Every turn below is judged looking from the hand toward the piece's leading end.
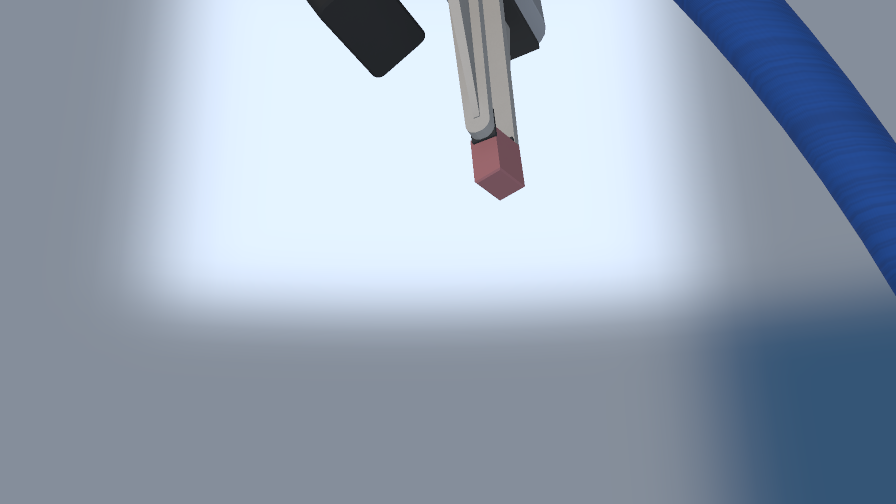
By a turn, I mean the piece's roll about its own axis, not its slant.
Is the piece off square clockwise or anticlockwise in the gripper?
Clockwise
